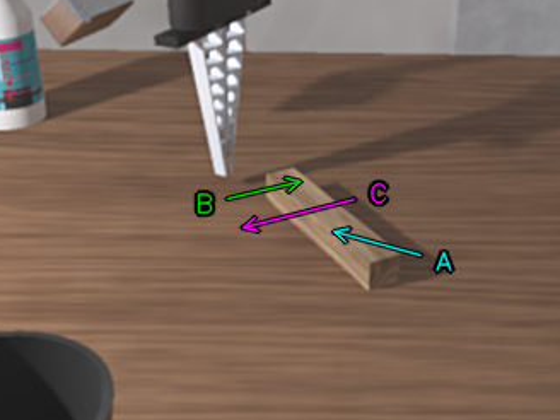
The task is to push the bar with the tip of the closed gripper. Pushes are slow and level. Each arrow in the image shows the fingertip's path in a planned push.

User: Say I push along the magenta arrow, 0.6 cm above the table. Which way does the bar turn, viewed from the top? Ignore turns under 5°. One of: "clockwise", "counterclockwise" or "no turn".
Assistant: counterclockwise
